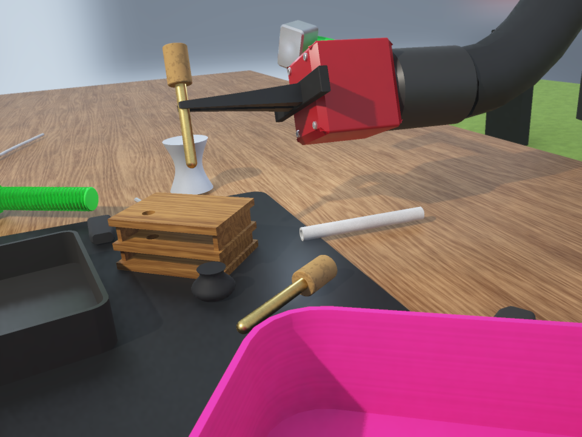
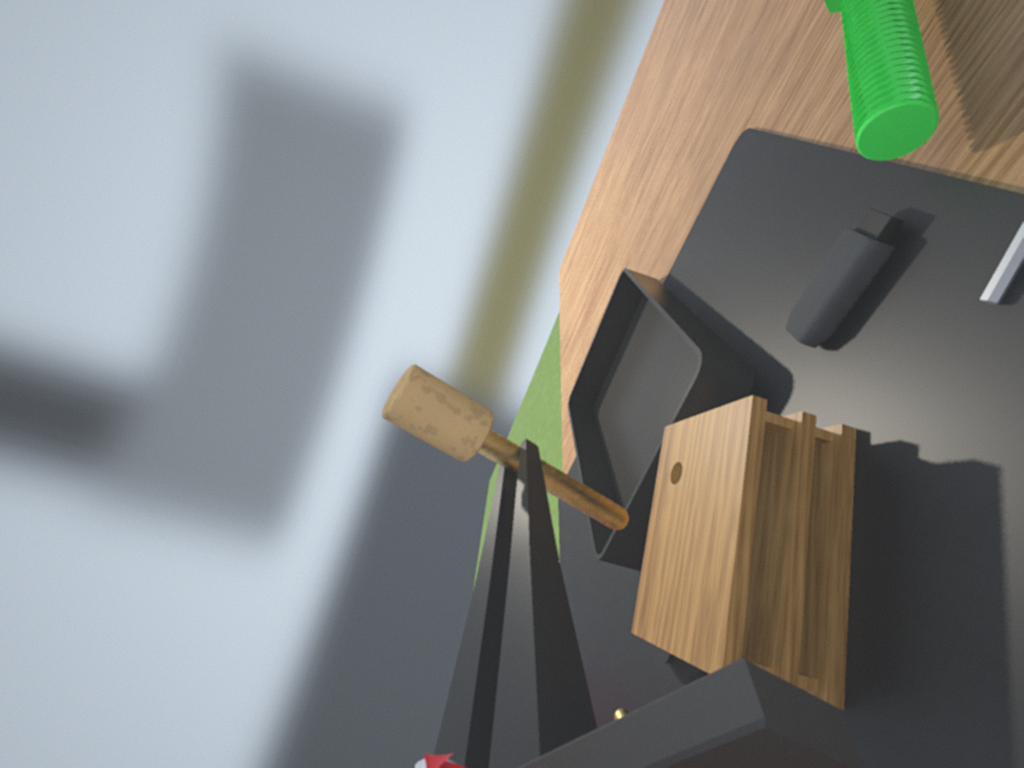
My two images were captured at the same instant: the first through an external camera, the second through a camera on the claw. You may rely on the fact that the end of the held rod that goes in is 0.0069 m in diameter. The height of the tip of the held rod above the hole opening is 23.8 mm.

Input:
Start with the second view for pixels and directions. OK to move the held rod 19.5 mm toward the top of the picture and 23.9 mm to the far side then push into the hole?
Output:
No. Tilt the held rod's tail end 13° toward the bottom of the picture and 14° to the far side, pivoting on its leading end. Then make that move, and guide it straight in.
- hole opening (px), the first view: [148, 212]
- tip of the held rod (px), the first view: [192, 168]
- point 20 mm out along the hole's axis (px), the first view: [143, 182]
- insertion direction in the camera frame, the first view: [0.06, 0.93, 0.35]
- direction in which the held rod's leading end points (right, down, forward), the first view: [0.14, 0.99, 0.03]
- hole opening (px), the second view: [676, 473]
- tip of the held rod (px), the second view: [624, 522]
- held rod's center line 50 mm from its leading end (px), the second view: [485, 440]
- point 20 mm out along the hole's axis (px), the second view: [623, 457]
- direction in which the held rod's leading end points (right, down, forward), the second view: [0.80, 0.51, 0.31]
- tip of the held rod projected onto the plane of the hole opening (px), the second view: [699, 543]
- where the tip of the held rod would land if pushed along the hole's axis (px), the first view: [197, 204]
